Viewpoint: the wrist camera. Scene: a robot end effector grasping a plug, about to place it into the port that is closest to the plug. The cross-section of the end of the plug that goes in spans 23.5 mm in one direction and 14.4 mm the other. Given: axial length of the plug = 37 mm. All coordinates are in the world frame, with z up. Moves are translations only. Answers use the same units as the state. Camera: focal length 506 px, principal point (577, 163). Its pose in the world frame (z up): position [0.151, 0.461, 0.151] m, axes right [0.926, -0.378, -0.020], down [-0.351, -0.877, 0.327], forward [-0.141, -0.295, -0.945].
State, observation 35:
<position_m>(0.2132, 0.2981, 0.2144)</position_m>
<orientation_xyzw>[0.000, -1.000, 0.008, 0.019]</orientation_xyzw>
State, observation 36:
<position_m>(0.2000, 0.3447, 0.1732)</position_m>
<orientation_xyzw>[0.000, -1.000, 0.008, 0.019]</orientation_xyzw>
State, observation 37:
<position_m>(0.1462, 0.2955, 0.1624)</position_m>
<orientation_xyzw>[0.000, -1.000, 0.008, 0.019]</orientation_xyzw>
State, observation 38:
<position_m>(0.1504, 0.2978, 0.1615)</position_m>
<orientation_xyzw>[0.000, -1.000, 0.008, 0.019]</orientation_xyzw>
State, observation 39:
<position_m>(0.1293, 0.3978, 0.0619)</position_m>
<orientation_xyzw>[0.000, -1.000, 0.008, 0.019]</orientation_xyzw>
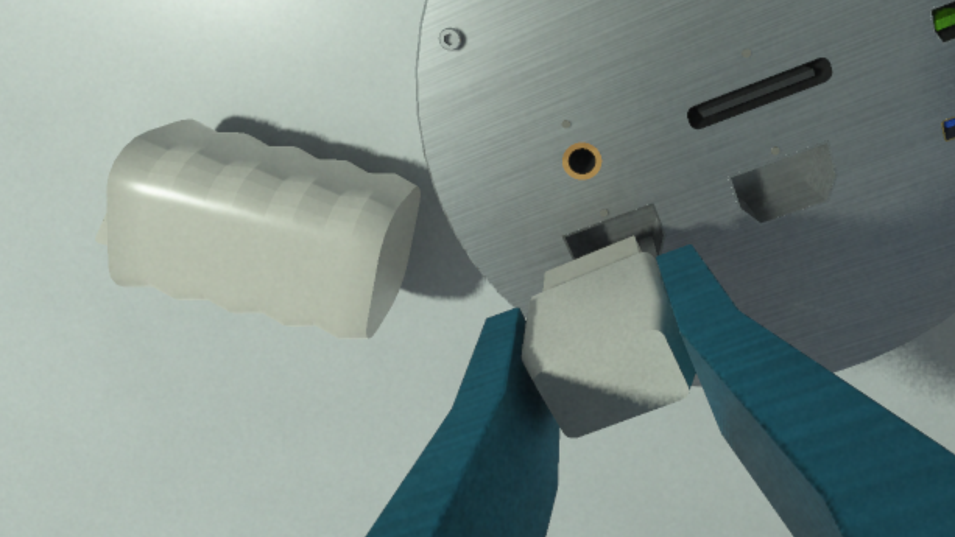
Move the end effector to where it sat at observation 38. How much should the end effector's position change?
(0.0211, -0.1000, 0.0996)
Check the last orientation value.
[0.000, -1.000, 0.008, 0.019]
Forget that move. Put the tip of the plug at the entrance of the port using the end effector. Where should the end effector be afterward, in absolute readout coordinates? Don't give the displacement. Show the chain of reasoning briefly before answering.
Now at (0.1293, 0.3978, 0.0619)
Move by (0.0058, 0.0022, -0.0085)
x: 0.1293 + 0.0058 = 0.1351
y: 0.3978 + 0.0022 = 0.4000
z: 0.0619 - 0.0085 = 0.0534
Final answer: (0.1351, 0.4000, 0.0534)
